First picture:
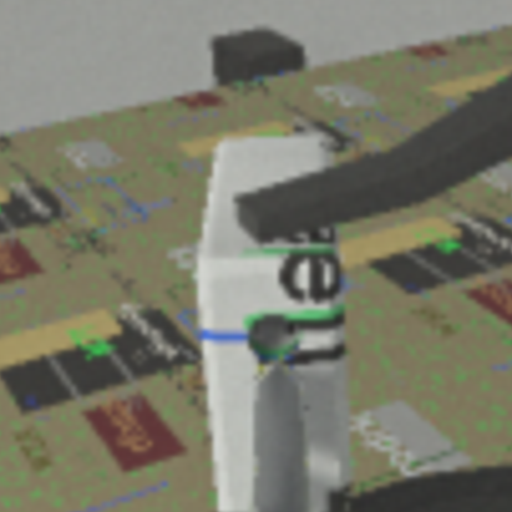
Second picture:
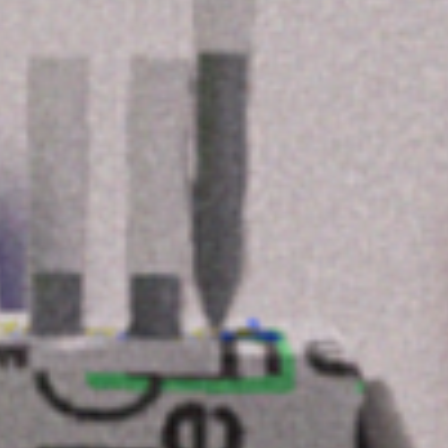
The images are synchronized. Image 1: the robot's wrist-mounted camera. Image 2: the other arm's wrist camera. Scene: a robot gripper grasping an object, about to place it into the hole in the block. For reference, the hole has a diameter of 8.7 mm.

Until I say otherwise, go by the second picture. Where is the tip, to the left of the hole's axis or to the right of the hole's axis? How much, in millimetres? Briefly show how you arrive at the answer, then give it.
Tip at (216, 333), hole at (253, 335)
Gap along the axis ≈ 0.2 mm
Pushed straight in, it lands at (216, 334)
Its miss has a component of 37.0 px left
Scale that way ≈ 7.4 px/mm
Offset = 37.0 / 7.4 = 5.0 mm
Answer: Left, 5.0 mm
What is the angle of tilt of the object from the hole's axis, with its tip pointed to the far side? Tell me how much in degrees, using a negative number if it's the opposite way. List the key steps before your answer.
If it were straight, the object would be seen about 76° from end-on
It's seen about 75° from end-on
Its tail end leans 76 - 75 = 1° to the near side, so its tip points to the far side
Answer: 1
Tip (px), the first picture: (277, 366)
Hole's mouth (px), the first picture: (273, 338)
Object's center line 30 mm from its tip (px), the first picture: (279, 470)
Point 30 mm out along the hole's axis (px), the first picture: (271, 439)
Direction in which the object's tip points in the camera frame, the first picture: [-0.03, -0.40, 0.92]
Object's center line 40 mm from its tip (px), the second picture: (222, 37)
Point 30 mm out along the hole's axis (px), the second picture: (258, 114)
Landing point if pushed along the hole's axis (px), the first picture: (277, 365)
